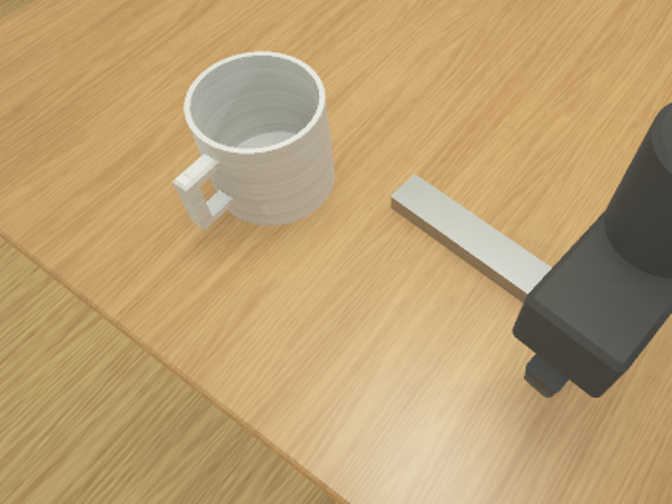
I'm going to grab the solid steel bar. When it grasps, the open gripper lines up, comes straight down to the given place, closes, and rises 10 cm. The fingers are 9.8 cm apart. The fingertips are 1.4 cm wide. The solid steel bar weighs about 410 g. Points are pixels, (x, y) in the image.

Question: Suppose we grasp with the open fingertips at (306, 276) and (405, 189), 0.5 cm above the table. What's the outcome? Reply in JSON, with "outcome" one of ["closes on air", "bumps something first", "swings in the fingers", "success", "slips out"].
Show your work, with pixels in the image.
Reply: Way in: a finger hits the solid steel bar at (413, 187).
Answer: {"outcome": "bumps something first"}
